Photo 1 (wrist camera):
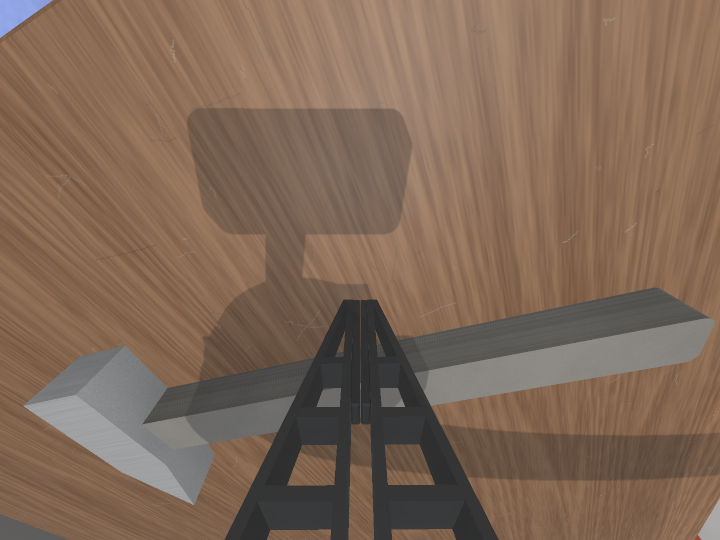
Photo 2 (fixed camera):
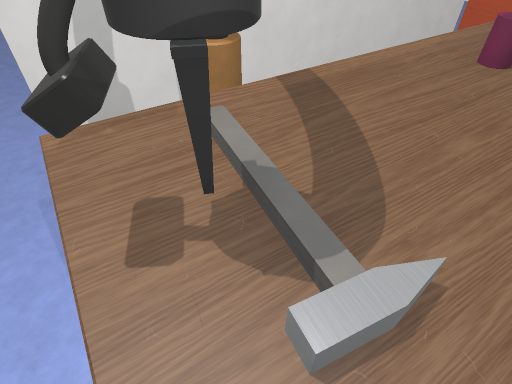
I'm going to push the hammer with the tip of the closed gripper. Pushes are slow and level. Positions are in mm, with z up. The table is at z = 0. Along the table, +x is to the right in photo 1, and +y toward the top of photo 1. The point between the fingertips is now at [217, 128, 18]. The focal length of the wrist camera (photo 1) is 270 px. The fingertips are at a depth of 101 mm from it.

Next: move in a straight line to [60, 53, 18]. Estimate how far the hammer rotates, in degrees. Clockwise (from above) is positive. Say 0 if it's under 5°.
-48

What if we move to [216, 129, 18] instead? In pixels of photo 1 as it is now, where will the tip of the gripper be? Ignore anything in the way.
[358, 306]

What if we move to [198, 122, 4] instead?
[316, 298]
